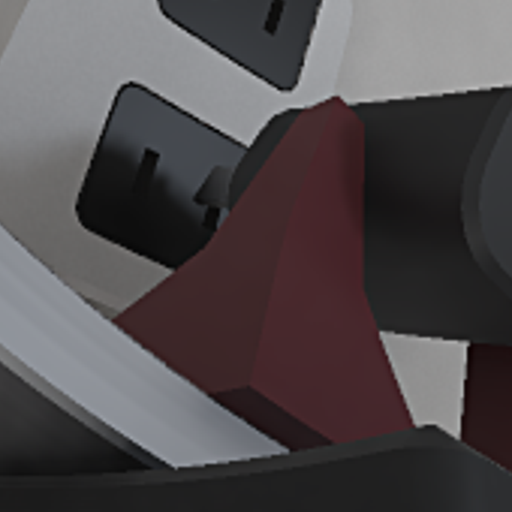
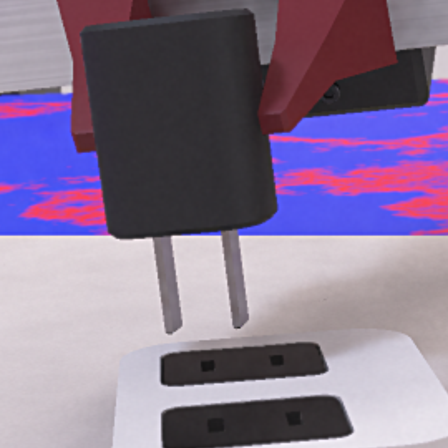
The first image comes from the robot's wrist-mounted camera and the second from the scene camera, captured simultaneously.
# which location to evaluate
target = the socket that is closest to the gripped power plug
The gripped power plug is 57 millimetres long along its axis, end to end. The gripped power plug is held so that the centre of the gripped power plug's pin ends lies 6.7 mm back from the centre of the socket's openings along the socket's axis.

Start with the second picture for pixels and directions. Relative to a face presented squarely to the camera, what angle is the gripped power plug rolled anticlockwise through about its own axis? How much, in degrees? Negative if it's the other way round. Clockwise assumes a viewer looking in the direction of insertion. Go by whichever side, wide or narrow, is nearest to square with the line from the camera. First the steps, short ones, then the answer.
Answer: Across its tip, its midline runs from x=170, y=331 to x=245, y=325
Square to the camera, that would run from x=168, y=333 to x=246, y=323
So it's rolled about 16° clockwise
=> -16
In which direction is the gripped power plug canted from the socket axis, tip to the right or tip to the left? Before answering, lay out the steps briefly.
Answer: Tip at x=207, y=328
50 mm back along its center line: x=172, y=54
If it were straight, that would be at x=189, y=53
The difference has a component of 17.9 px to the left
At about 5.69 px/mm, that's 17.9 / 5.69 = 3.1 mm
Its rear end leans asin(3.1 / 50) = 4° that way, so its tip points to the right
=> Right
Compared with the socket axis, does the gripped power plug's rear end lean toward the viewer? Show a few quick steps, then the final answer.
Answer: If it were straight, the gripped power plug would be seen about 76° from end-on
It's seen about 79° from end-on
Its rear end leans 79 - 76 = 3° away from the viewer, so its tip points toward the viewer
=> No
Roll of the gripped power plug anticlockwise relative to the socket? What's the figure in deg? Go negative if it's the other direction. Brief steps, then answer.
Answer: Across its tip, its midline runs from x=170, y=331 to x=245, y=325
Matched to the socket, that would run from x=168, y=333 to x=246, y=322
So it's rolled about 17° clockwise
=> -17
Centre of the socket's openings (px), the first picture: x=180, y=190
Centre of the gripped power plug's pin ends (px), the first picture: x=234, y=213
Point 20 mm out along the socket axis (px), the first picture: x=256, y=185
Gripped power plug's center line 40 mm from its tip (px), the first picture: x=442, y=223
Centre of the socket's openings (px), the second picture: x=242, y=363
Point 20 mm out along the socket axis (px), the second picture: x=236, y=256
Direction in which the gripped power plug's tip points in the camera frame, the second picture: [0.11, 0.98, 0.15]
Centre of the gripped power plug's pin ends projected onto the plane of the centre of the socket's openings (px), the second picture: x=210, y=363
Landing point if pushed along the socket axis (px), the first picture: x=209, y=214
